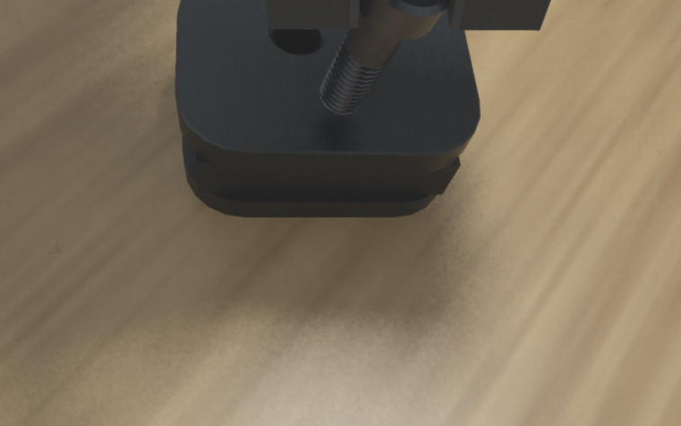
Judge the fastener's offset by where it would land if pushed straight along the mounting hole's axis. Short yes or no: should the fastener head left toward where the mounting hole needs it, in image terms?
Yes
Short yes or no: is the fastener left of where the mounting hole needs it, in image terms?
No
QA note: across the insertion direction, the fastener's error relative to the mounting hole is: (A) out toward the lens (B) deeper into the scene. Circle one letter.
A
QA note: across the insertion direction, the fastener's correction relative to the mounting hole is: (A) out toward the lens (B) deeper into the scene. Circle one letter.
B
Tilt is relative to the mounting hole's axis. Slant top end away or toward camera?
away
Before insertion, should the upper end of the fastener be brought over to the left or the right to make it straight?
left
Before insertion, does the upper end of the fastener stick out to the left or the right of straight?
right
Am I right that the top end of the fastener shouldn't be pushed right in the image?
Yes
